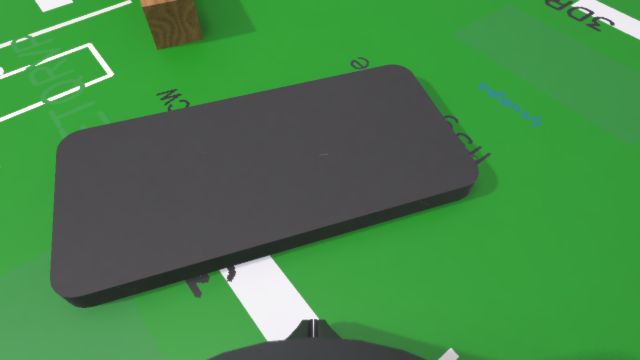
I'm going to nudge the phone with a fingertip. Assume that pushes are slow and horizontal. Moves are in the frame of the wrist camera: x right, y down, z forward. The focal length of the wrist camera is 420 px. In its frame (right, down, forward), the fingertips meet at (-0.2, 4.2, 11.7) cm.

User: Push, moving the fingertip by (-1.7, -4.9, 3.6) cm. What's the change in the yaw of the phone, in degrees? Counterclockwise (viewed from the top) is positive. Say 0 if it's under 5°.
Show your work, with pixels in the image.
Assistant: The push goes from (313, 331) to (269, 161).
In the image, it goes mostly up.
The center of mass is at (266, 163).
The push's line passes through the center of mass.
Pushing up, through the center of mass, slides it with almost no turn.
Answer: 0
